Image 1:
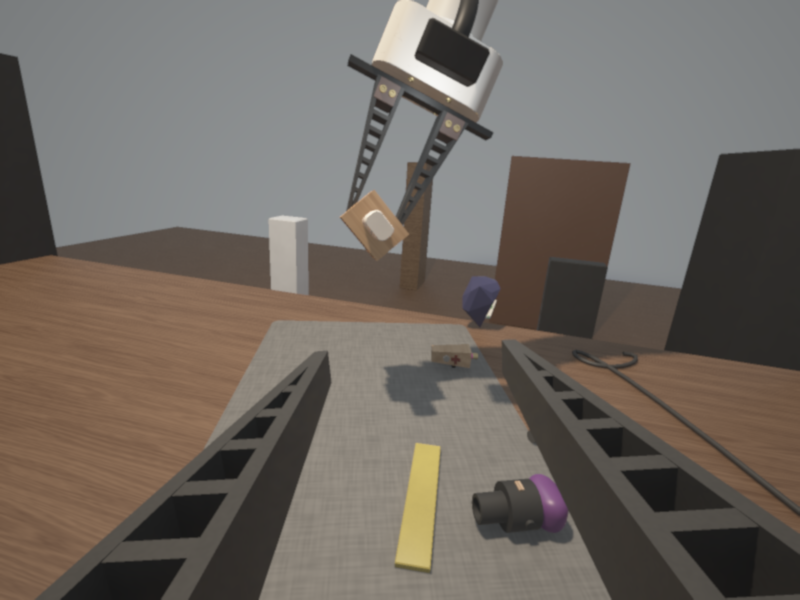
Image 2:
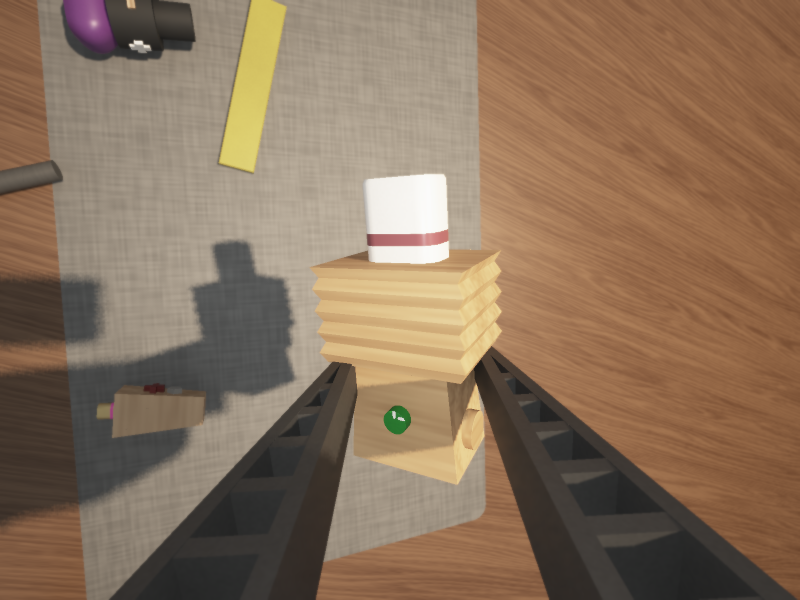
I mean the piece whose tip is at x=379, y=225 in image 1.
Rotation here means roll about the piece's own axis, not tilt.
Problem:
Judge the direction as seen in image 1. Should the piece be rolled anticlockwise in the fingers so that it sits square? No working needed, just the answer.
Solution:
yes
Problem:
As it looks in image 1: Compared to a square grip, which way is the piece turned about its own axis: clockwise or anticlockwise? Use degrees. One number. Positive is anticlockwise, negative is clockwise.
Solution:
-27
